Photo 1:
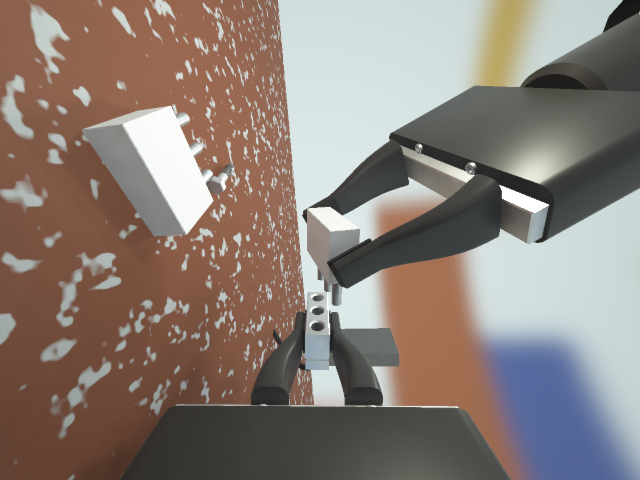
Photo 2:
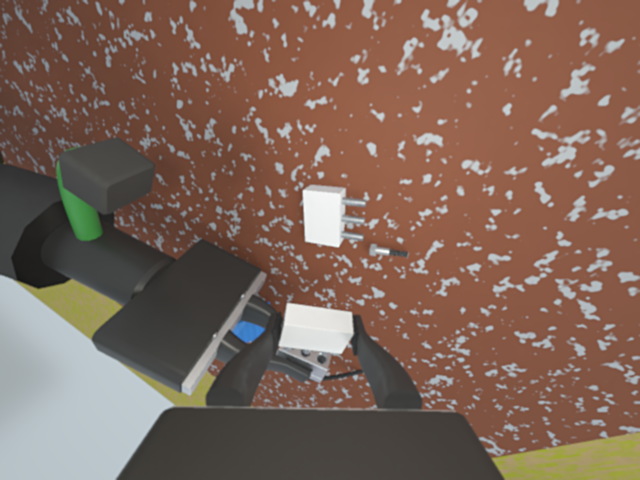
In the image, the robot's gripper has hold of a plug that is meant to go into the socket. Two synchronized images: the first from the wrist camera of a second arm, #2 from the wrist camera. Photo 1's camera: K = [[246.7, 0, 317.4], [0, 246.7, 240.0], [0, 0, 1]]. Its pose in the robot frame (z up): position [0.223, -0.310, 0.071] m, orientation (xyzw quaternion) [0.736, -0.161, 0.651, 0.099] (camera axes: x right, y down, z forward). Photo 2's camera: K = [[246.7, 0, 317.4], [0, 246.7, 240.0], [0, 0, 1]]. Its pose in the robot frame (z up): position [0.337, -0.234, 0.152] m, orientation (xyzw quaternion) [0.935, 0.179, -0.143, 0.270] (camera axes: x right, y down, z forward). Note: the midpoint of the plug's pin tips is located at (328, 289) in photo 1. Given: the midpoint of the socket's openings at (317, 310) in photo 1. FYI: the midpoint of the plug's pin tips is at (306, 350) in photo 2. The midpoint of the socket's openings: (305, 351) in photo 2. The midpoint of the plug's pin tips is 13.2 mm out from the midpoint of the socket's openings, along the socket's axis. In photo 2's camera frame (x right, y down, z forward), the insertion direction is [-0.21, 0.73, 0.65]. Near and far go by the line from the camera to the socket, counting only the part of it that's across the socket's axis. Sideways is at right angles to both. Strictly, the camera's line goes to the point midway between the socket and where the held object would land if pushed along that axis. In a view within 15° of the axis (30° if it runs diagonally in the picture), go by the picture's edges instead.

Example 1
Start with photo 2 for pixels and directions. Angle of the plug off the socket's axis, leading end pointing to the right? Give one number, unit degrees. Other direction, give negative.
0

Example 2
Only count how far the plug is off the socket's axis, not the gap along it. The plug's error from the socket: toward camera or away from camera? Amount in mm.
Toward camera, 5.5 mm.

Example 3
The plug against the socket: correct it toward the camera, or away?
away

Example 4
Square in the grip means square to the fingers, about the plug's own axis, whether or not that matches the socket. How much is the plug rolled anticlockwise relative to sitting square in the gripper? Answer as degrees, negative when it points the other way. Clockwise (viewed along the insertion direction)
-1

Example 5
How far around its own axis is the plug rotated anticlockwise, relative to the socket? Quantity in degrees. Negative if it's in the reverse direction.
17
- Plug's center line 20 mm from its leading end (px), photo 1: (329, 254)
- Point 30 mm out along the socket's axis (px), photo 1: (317, 260)
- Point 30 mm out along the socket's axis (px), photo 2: (314, 330)
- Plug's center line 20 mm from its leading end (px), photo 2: (312, 335)
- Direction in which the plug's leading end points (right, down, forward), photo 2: [-0.21, 0.73, 0.65]
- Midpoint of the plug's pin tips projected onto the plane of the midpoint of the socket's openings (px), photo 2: (302, 359)
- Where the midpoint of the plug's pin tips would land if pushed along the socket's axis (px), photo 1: (327, 310)
